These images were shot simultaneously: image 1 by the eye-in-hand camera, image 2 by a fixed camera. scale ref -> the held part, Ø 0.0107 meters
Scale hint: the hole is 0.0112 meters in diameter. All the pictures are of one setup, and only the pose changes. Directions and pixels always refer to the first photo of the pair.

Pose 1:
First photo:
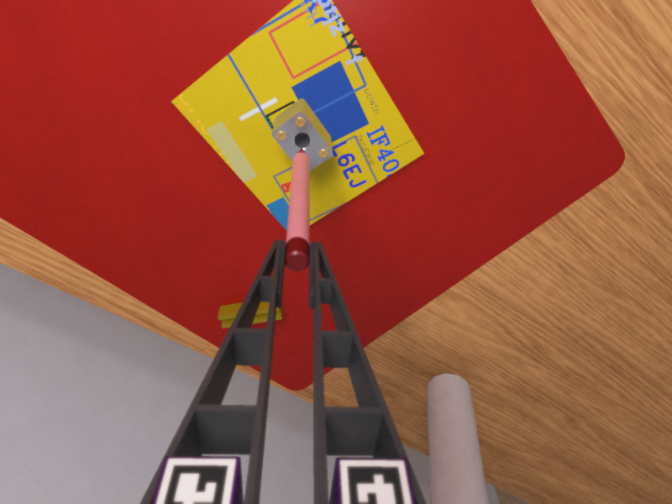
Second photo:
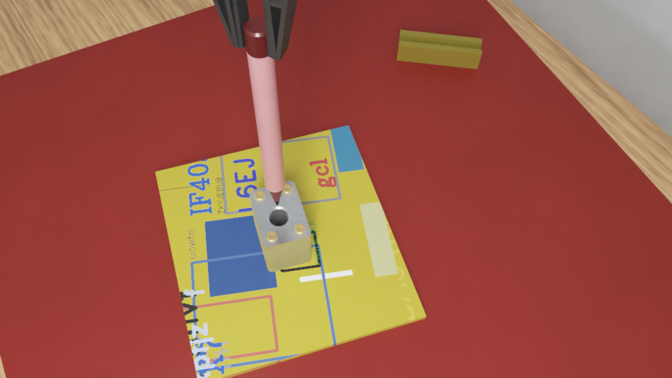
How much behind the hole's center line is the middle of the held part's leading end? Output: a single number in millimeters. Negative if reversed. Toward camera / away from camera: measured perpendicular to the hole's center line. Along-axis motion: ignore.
0.0

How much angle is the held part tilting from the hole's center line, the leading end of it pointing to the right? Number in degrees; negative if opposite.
0

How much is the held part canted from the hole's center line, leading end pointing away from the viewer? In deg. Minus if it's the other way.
0

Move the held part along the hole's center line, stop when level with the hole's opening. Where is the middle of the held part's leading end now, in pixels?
[302, 140]

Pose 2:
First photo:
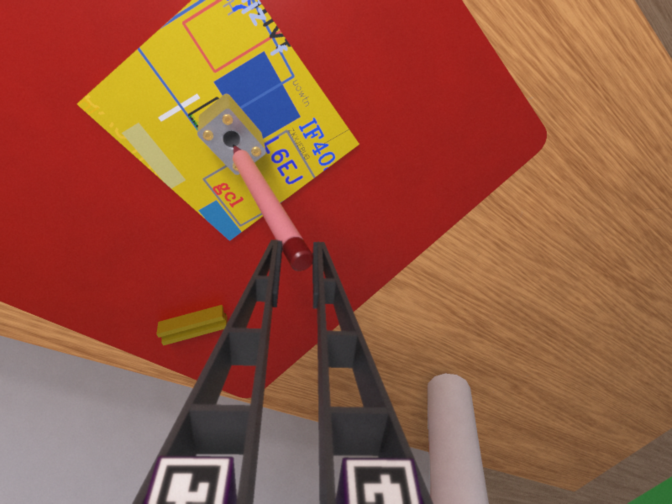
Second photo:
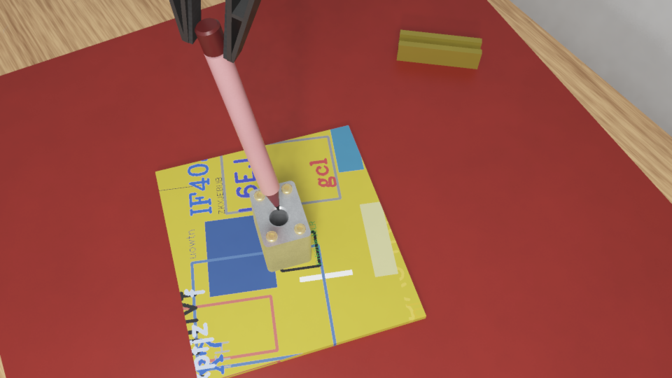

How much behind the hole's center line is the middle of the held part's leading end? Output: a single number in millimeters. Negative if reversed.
2.6

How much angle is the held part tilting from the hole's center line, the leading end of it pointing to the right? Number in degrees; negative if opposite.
-11

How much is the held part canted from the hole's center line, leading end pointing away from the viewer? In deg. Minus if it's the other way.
-1

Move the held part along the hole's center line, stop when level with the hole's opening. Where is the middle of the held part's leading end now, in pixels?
[233, 143]

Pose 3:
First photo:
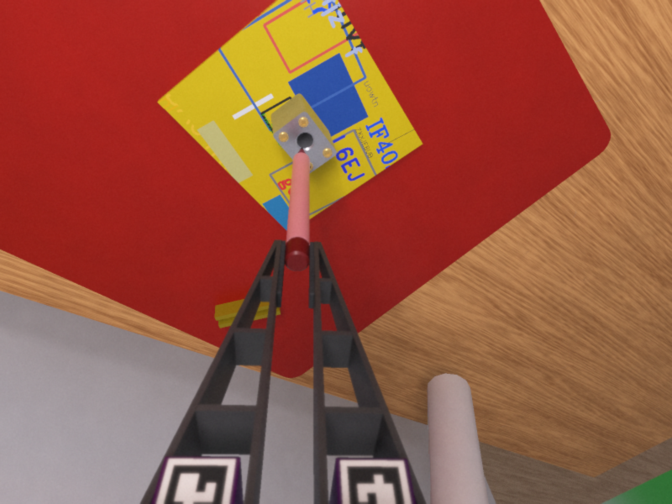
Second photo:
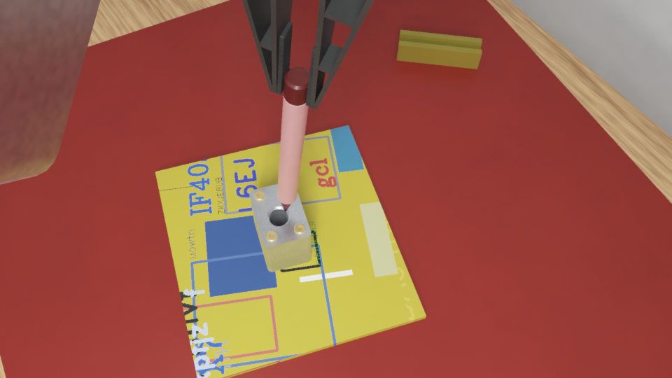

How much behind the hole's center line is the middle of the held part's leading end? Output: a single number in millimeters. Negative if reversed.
4.2

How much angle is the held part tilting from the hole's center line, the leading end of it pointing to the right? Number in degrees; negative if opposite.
6

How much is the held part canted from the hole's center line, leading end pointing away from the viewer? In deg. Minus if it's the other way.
6

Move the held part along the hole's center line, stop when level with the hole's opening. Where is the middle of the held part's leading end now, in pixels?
[301, 148]

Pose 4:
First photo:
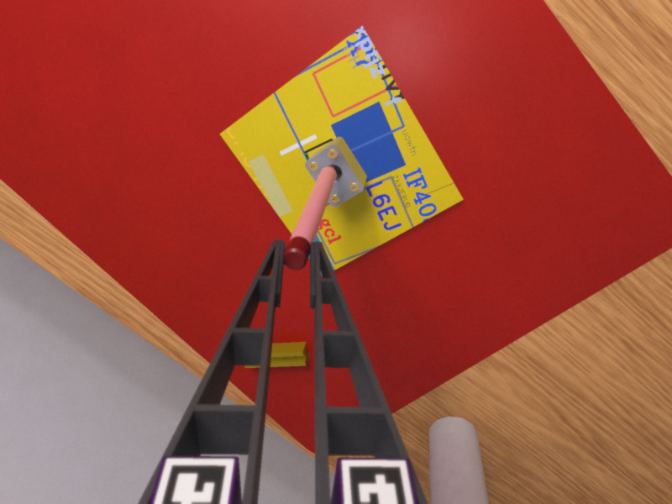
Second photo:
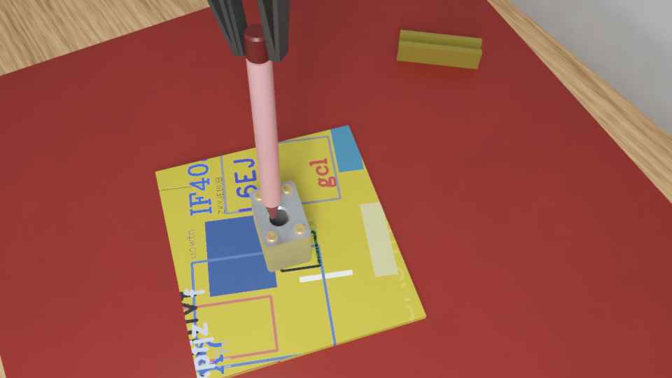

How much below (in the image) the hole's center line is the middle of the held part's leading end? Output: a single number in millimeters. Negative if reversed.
-7.4

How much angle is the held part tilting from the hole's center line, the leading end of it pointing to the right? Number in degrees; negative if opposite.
-1

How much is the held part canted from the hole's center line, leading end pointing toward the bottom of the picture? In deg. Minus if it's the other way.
-5

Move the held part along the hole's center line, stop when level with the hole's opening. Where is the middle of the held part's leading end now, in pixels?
[333, 162]
